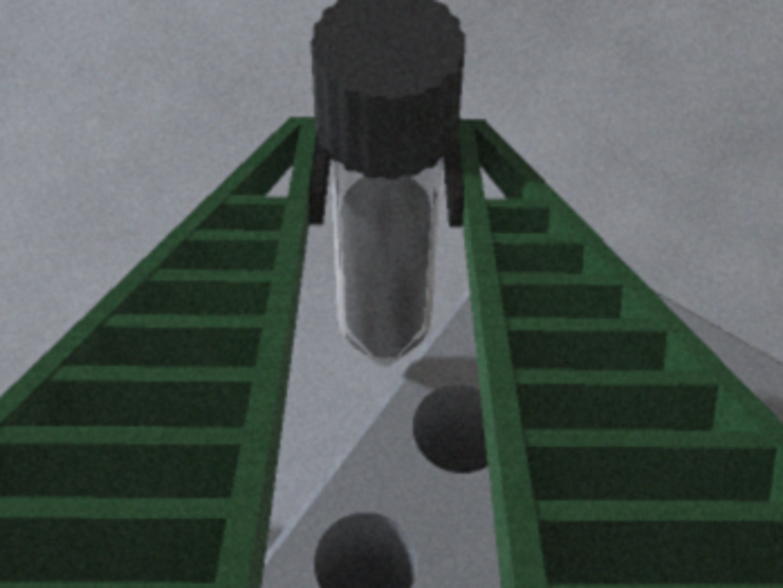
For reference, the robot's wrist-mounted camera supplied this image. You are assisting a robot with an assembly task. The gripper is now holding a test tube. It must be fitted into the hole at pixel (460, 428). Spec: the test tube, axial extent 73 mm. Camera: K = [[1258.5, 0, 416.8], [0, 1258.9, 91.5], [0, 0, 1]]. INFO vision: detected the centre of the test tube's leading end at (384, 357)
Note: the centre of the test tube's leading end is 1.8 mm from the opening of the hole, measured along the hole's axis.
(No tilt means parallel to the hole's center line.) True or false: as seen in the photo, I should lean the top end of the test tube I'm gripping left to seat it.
False
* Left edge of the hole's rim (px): (412, 421)
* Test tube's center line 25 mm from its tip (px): (385, 270)
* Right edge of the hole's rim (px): (507, 435)
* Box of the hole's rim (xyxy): [412, 384, 507, 473]
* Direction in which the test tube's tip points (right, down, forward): [-0.03, 0.65, 0.76]
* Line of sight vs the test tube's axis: 29°
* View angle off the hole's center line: 26°
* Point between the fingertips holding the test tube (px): (387, 133)
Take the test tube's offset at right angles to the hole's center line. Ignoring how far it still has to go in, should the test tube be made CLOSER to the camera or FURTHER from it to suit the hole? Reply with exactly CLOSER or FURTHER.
CLOSER
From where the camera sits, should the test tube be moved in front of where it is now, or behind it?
in front
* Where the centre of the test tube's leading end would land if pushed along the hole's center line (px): (383, 363)
